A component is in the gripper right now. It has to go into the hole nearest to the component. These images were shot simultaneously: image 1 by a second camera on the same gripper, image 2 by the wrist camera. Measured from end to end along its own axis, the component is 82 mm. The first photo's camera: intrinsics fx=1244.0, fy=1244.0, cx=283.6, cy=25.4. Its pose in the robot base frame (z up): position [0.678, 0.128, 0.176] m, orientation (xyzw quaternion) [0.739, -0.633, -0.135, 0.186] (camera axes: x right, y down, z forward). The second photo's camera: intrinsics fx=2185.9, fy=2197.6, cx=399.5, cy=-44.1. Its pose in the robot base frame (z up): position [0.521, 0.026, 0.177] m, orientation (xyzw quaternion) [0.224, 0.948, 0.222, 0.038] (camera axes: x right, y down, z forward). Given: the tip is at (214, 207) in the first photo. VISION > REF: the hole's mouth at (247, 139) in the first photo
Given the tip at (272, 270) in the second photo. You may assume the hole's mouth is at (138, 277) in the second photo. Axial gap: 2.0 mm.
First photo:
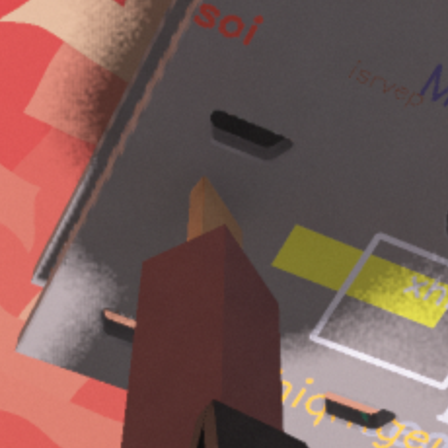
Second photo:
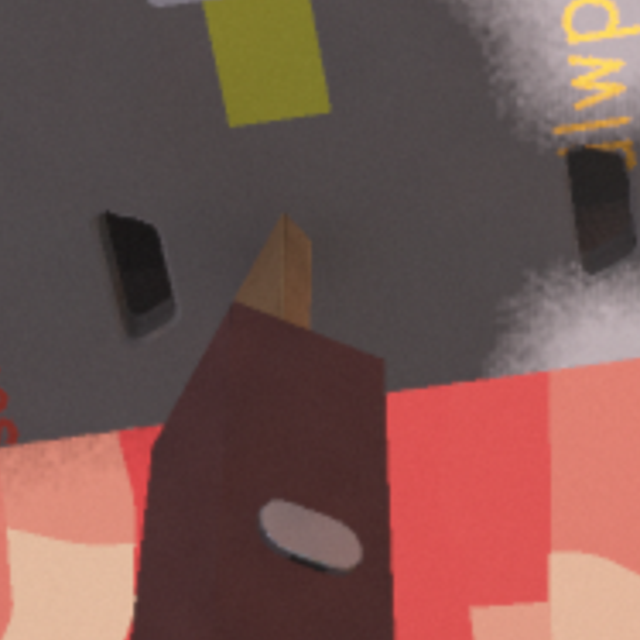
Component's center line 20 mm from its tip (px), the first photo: (211, 294)
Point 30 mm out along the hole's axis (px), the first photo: (250, 268)
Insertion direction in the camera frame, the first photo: [-0.04, -0.45, 0.89]
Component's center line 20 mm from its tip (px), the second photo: (266, 423)
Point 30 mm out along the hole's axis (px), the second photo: (105, 515)
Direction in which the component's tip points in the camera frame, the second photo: [-0.03, -0.44, 0.90]
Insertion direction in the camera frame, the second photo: [-0.03, -0.44, 0.90]
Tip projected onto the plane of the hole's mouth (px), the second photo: (272, 257)
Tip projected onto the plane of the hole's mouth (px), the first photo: (214, 199)

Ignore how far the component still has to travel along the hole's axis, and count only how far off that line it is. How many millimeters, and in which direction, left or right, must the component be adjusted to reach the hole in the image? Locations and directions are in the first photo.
5 mm, right

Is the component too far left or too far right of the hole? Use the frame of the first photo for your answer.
left

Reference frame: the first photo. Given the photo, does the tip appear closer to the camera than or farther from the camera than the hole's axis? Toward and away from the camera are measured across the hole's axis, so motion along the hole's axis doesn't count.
Farther

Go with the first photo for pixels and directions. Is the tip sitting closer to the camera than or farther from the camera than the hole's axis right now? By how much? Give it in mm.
10 mm farther

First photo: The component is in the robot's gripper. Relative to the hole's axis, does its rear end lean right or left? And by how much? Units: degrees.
0°

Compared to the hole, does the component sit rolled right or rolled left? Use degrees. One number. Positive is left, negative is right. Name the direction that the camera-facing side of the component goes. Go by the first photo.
-35

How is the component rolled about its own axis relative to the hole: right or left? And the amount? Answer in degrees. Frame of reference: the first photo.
35° right

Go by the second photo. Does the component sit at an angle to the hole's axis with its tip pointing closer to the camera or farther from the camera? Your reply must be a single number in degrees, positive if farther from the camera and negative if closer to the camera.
0
